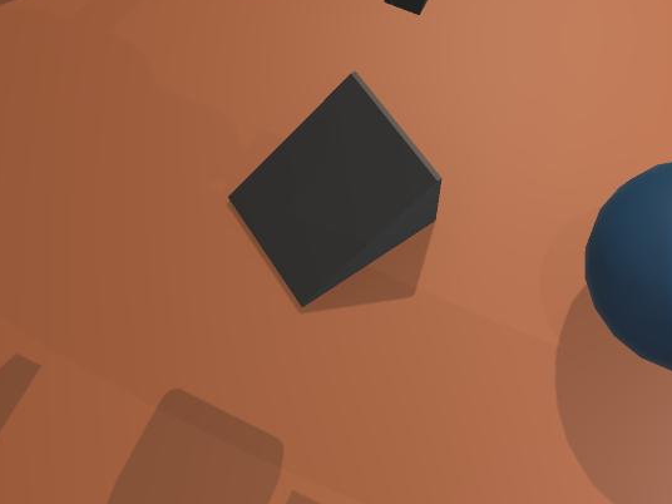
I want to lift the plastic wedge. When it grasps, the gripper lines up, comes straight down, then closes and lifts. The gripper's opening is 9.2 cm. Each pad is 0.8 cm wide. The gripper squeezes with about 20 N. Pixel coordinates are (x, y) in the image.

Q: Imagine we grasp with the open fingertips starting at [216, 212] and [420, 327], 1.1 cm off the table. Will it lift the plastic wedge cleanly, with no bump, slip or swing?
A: No.
